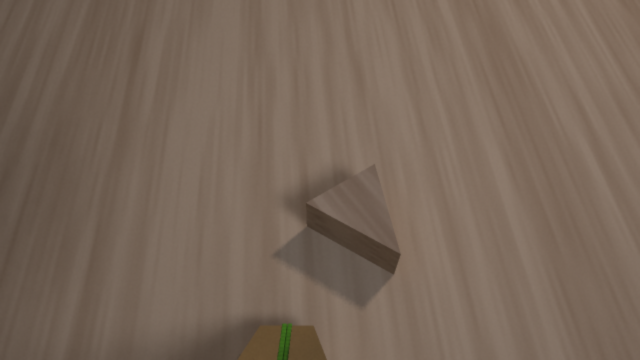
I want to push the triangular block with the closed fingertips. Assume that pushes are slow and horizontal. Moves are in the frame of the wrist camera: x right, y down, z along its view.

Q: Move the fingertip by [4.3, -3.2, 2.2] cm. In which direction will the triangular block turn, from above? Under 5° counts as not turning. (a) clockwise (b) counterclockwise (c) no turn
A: b

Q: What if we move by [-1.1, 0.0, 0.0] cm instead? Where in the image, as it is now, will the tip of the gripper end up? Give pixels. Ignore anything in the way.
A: [255, 336]

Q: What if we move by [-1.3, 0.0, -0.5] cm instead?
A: [245, 342]

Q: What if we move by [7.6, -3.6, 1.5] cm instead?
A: [503, 222]
